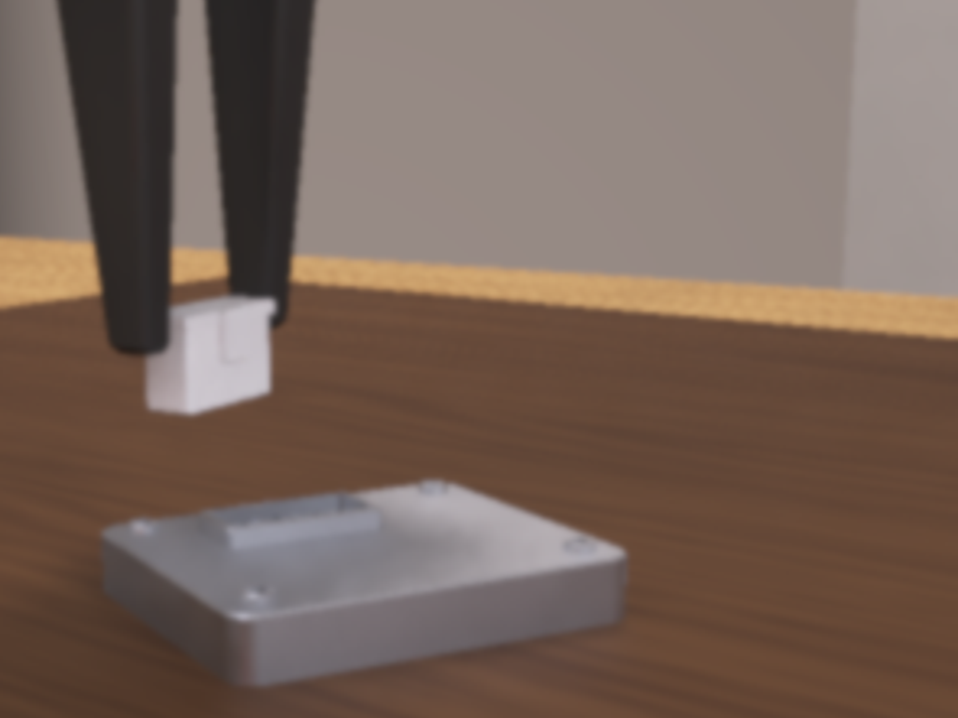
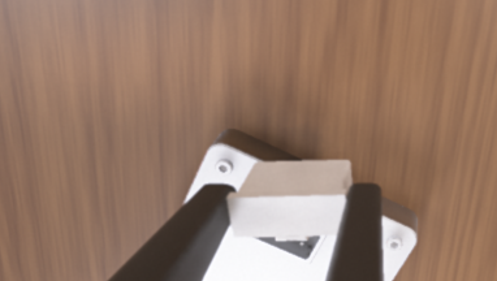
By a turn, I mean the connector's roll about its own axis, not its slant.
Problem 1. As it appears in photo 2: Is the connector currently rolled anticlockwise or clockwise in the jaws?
anticlockwise

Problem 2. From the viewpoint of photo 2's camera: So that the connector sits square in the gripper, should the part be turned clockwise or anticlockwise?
clockwise

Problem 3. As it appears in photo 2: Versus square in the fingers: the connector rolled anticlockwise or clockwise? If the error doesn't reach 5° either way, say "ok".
ok
